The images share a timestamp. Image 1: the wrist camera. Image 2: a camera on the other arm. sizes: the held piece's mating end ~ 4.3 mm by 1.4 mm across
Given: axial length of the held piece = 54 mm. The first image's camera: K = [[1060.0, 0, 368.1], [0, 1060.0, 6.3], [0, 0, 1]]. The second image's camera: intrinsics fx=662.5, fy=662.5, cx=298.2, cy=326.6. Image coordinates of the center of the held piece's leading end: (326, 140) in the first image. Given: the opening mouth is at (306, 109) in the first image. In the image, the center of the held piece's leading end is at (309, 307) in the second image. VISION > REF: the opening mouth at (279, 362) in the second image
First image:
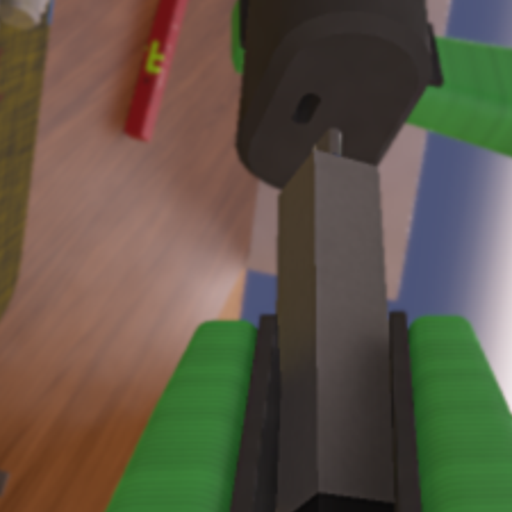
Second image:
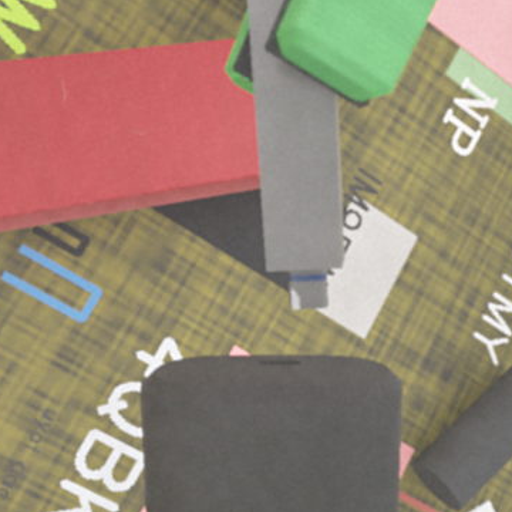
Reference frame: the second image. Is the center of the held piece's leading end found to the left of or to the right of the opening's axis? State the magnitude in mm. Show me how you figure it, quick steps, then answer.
Tip at (309, 307), opening at (279, 362)
Gap along the axis ≈ 6.6 mm
Pushed straight in, it lands at (309, 364)
Its miss has a component of 29.5 px to the right
Scale that way ≈ 8.67 px/mm
Offset = 29.5 / 8.67 = 3.4 mm
=> Right, 3.4 mm
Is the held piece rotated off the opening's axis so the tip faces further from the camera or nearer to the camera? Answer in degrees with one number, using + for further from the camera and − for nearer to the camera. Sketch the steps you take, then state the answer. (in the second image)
If it were straight, the held piece would be seen about 81° from end-on
It's seen about 78° from end-on
Its back end leans 81 - 78 = 3° nearer to the camera, so its tip points further from the camera
=> 3
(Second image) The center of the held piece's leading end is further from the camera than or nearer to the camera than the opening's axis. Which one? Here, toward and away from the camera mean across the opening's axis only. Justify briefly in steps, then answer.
The second image: tip at (309, 307), opening at (279, 362)
The first image: tip at (326, 140), opening at (306, 109)
Let g be the gap along the axis, d the offset away from the second image's camera, and s the offset to the right in the second image
s ≈ 3.4 mm
In the second image it looks 6.2 mm out along the axis: 0.97 g + 0.24 d - 0.01 s = 6.2
In the first image it looks 2.1 mm across the axis (right is positive): -0.95 d + 0.3 s = 2.1
Solving: g = 6.7 mm, d = -1.1 mm
=> Nearer
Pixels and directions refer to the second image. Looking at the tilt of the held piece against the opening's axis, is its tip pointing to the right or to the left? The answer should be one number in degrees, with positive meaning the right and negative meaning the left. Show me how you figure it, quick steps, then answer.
Tip at (309, 307)
20 mm back along its center line: (299, 122)
If it were straight, that would be at (309, 123)
The difference has a component of 11.0 px to the left
At about 9.4 px/mm, that's 11.0 / 9.4 = 1.2 mm
Its back end leans asin(1.2 / 20) = 3° that way, so its tip points to the right
=> 3
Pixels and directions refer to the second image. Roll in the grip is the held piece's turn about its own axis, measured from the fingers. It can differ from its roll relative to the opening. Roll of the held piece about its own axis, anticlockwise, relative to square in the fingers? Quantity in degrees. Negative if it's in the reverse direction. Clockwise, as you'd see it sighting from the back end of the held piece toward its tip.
-28
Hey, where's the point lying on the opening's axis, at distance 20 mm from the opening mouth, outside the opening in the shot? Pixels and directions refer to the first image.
(300, 274)
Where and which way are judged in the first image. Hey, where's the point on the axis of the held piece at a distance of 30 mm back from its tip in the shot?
(333, 451)
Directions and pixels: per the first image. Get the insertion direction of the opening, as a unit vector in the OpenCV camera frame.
[-0.02, -0.67, 0.74]
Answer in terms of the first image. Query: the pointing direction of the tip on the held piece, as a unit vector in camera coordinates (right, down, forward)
[-0.04, -0.72, 0.69]
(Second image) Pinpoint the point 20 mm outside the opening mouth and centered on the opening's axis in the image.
(278, 186)
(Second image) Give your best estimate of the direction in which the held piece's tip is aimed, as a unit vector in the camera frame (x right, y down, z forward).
[0.06, 0.97, 0.24]
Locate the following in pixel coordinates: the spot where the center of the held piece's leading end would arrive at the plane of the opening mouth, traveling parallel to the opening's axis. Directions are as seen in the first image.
(327, 90)
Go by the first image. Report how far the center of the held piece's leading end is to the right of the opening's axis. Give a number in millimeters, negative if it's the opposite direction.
2.2
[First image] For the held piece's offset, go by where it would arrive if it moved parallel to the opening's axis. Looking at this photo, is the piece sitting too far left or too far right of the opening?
It's sitting too far right.
